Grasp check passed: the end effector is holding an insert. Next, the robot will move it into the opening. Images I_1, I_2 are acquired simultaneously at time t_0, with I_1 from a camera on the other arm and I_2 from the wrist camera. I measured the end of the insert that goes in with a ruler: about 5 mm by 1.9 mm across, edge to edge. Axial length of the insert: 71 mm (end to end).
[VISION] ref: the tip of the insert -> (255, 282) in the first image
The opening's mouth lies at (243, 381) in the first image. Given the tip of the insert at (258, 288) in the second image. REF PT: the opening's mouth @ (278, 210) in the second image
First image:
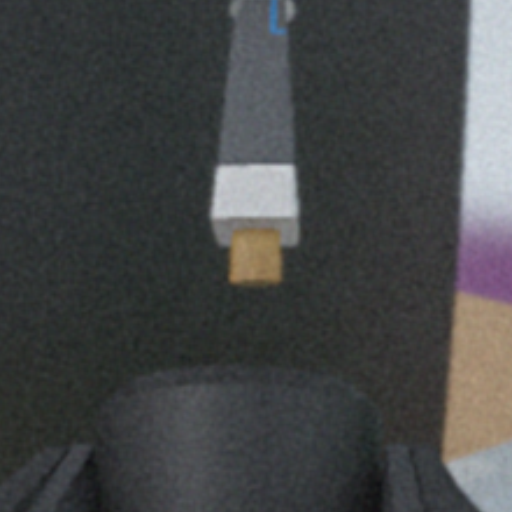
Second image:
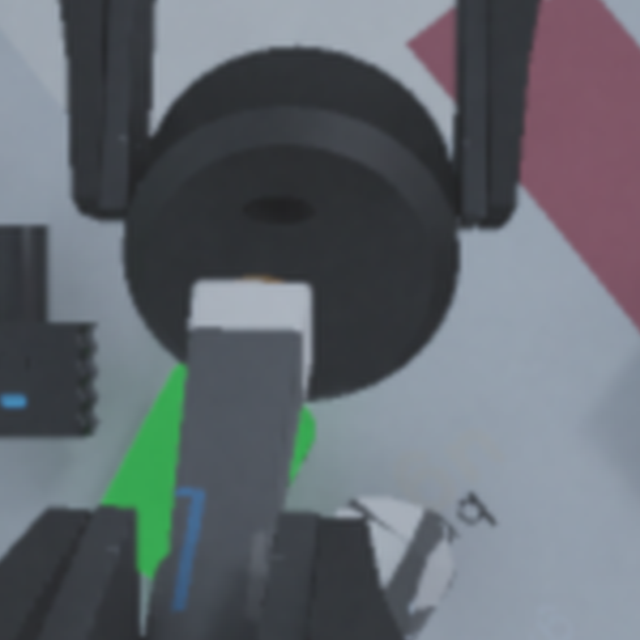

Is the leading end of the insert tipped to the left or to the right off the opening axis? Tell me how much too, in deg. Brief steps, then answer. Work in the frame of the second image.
Leading end at (258, 288)
30 mm back along its center line: (223, 538)
If it were straight, that would be at (224, 537)
The difference has a component of 0.9 px to the left
At about 16.83 px/mm, that's 0.9 / 16.83 = 0.1 mm
Its rear end leans asin(0.1 / 30) = 0° that way
So: 0°
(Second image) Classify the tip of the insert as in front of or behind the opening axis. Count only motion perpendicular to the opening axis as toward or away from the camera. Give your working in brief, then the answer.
The second image: leading end at (258, 288), opening at (278, 210)
The first image: leading end at (255, 282), opening at (243, 381)
Let g be the gap along the axis, d the offset away from the second image's camera, and s the offset to the right in the second image
s ≈ -0.7 mm
In the second image it looks 6.0 mm out along the axis: 0.46 g + 0.89 d + 0.01 s = 6.0
In the first image it looks 9.9 mm out along the axis: 0.97 g - 0.23 d - 0.05 s = 9.9
Solving: g = 10.5 mm, d = 1.3 mm
So: behind
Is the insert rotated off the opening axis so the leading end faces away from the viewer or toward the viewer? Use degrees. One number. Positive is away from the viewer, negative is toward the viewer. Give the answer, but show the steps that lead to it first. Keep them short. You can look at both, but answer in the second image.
If it were straight, the insert would be seen about 30° from end-on
It's seen about 30° from end-on
Its rear end leans 30 - 30 = 0°
So: 0
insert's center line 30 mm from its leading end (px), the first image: (261, 38)
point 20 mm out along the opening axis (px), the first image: (247, 191)
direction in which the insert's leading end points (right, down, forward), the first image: [0.00, 0.97, -0.25]
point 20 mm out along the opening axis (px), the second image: (261, 340)
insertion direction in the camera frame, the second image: [0.00, -0.52, 0.85]
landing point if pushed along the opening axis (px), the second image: (267, 224)
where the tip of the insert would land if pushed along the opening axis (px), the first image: (253, 384)
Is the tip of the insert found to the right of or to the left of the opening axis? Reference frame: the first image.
right
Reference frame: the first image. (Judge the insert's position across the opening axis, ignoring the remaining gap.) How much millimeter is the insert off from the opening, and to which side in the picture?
1.0 mm to the right
